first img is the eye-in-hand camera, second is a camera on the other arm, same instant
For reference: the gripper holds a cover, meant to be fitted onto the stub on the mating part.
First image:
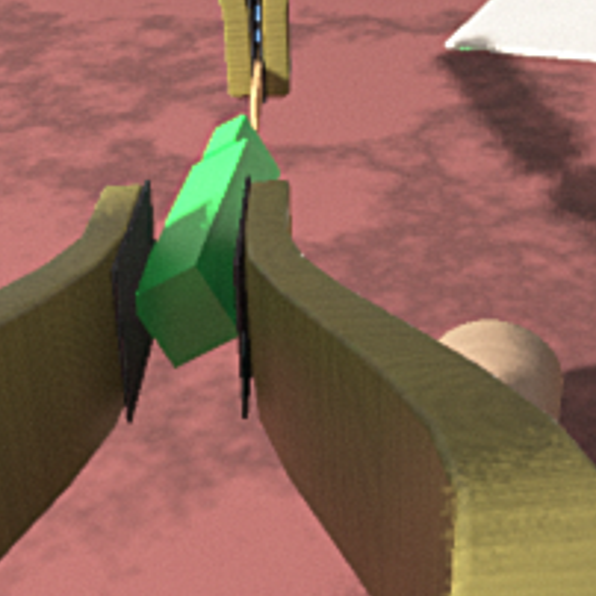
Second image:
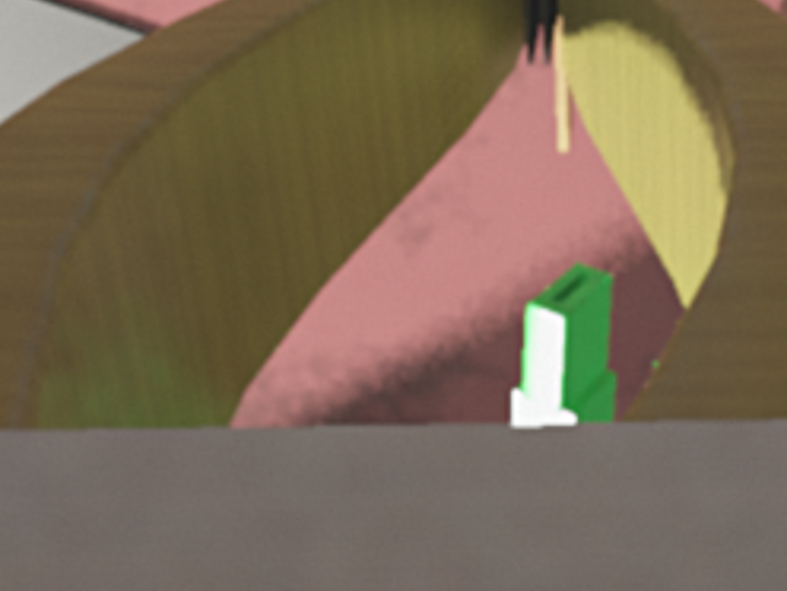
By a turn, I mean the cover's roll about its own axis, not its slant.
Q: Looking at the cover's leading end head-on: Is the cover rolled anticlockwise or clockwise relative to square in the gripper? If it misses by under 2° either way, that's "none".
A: Clockwise
